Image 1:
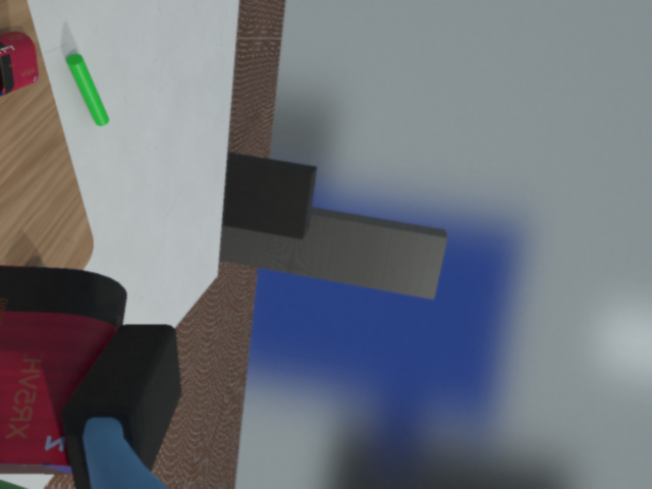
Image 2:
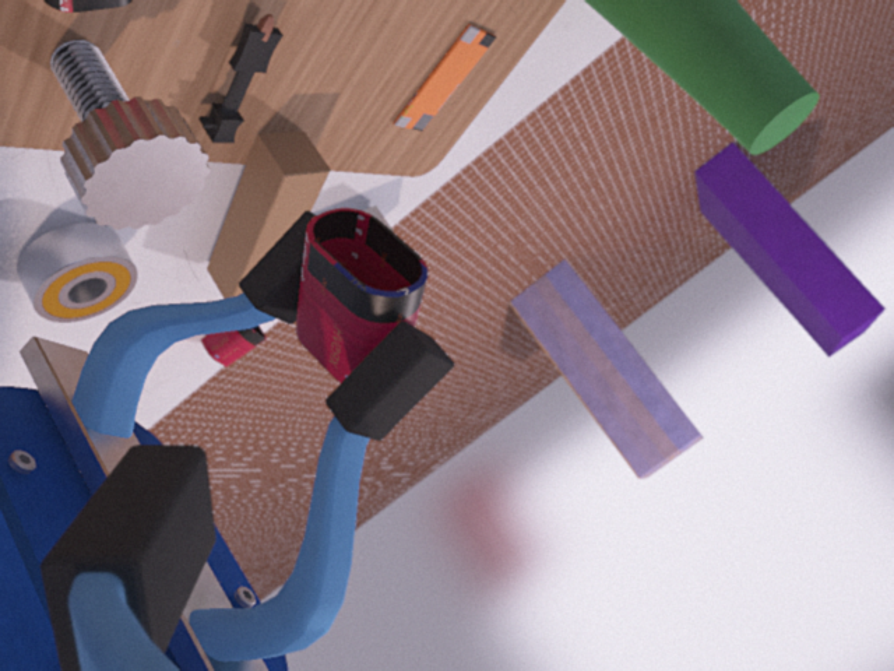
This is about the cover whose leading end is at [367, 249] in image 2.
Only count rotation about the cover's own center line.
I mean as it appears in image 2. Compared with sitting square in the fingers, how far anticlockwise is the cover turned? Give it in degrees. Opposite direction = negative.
7
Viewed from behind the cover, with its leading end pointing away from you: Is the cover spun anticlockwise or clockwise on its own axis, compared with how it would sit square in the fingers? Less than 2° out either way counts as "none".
clockwise
